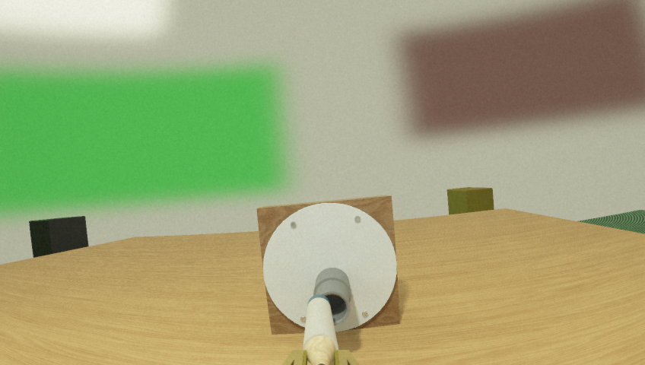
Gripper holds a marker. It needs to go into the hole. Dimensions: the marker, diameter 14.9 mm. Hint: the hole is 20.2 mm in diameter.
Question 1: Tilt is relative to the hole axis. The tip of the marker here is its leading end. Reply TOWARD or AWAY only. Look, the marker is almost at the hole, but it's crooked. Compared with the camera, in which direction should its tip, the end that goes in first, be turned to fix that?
TOWARD

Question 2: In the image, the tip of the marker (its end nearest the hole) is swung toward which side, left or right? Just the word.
left

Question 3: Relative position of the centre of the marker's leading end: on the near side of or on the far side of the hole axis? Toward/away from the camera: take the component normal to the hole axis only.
near side

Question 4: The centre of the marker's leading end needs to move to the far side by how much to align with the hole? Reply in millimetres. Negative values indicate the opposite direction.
4

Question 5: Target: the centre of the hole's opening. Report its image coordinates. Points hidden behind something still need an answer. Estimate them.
[332, 308]

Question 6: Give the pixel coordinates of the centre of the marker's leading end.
[318, 304]

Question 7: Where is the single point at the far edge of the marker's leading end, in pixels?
[318, 314]

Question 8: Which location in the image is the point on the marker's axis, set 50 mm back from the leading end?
[319, 324]

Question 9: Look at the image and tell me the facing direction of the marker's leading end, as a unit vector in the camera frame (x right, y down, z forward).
[-0.01, 0.13, 0.99]

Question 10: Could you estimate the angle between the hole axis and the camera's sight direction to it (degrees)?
19.6 degrees

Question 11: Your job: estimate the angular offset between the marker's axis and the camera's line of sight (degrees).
12.4 degrees

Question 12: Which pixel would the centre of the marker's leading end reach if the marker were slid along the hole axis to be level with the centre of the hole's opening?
[319, 302]

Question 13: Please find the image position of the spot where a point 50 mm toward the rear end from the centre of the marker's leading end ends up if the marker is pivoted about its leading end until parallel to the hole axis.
[314, 334]

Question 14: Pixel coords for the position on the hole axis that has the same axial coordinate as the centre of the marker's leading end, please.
[332, 311]
